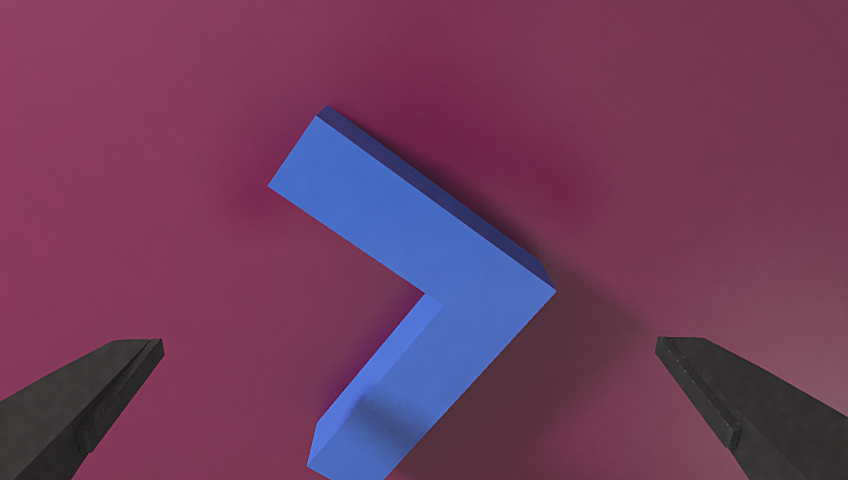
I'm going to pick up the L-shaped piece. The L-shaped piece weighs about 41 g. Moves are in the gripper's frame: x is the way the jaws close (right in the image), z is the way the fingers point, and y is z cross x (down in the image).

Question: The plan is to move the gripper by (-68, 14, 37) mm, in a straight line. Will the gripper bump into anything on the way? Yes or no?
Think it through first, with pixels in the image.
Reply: Path of the gripper's tip: (412, 344) to (162, 319)
Height above the table: 39 mm to 3 mm
After 46 mm, a finger hits the L-shaped piece at (462, 321).
Answer: Yes

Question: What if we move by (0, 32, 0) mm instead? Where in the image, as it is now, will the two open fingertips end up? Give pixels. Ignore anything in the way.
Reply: (185, 469) and (634, 465)

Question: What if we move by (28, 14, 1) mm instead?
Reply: (306, 399) and (768, 396)

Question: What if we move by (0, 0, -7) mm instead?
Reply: (150, 363) and (668, 361)

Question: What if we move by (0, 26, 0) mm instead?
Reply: (182, 449) and (638, 445)
